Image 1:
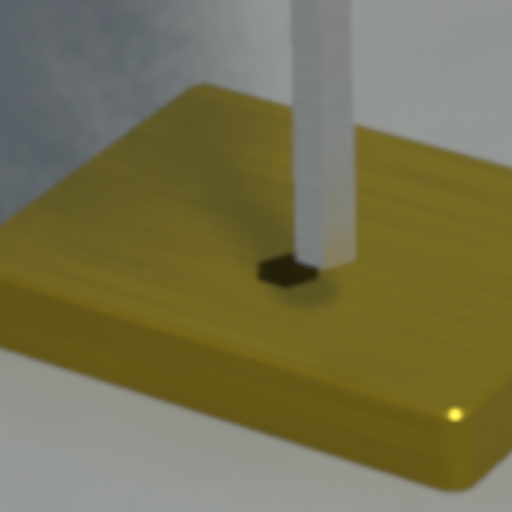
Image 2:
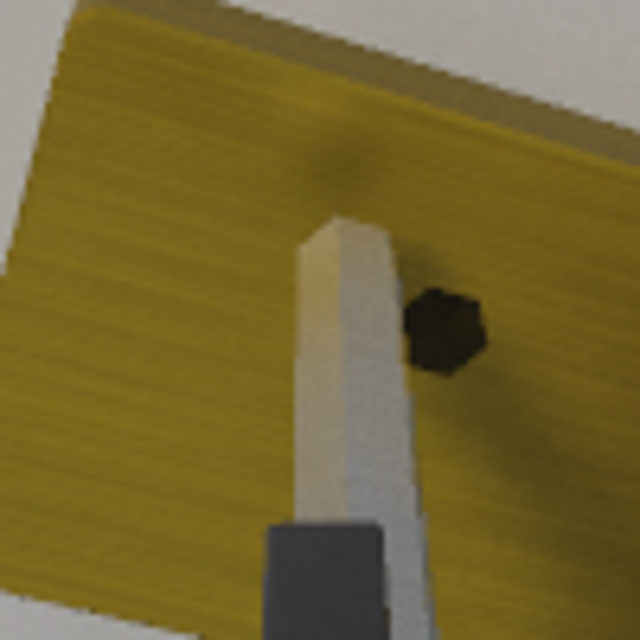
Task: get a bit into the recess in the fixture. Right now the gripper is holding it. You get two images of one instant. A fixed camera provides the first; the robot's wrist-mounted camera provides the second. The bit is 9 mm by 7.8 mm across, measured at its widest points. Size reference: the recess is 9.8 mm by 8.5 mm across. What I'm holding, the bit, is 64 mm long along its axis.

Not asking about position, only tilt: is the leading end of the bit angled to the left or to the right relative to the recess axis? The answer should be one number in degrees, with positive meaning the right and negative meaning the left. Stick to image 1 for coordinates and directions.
-1
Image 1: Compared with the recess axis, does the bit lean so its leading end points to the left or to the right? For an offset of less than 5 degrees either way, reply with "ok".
ok
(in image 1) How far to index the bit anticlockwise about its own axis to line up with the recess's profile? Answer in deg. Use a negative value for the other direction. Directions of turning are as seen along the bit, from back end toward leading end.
0
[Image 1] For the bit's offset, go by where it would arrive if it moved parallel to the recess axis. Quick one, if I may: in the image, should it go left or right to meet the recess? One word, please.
left
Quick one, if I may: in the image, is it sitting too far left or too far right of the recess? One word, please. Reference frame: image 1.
right
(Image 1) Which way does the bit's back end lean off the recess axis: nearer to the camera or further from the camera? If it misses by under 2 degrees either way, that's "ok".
ok
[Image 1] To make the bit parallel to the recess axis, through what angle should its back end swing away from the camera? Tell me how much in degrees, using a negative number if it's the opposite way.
0
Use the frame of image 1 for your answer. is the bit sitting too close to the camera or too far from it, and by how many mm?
too close to the camera, 14.4 mm
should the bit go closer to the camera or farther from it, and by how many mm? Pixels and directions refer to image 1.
farther from the camera, 14.4 mm
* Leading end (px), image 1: (326, 255)
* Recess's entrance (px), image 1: (287, 270)
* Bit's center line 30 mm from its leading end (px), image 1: (322, 56)
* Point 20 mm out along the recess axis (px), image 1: (282, 142)
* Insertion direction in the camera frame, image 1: [0.04, 0.92, 0.39]
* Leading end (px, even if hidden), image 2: (347, 260)
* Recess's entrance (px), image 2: (439, 332)
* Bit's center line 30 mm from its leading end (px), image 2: (357, 440)
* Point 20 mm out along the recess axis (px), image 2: (460, 441)
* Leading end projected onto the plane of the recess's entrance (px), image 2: (343, 212)
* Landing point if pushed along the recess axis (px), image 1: (328, 323)
